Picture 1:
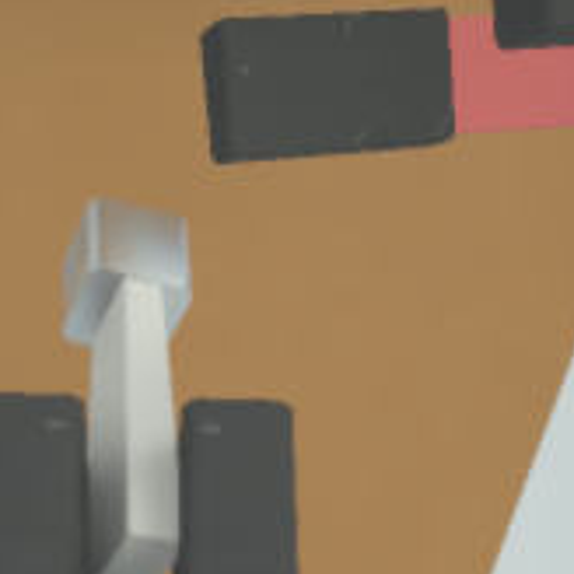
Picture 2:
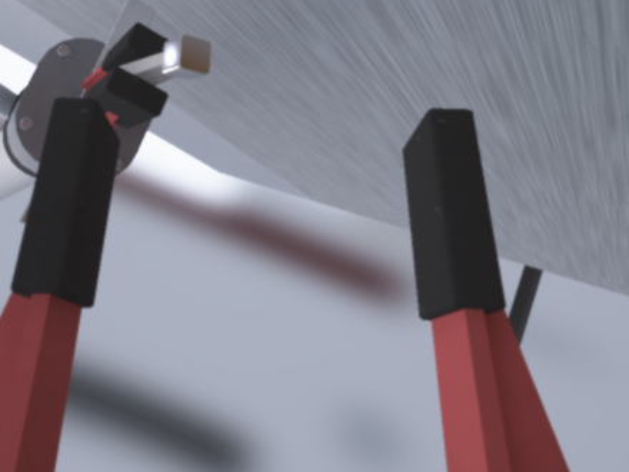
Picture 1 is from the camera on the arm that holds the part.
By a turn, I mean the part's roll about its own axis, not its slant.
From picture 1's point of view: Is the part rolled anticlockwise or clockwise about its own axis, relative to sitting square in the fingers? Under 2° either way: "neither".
clockwise
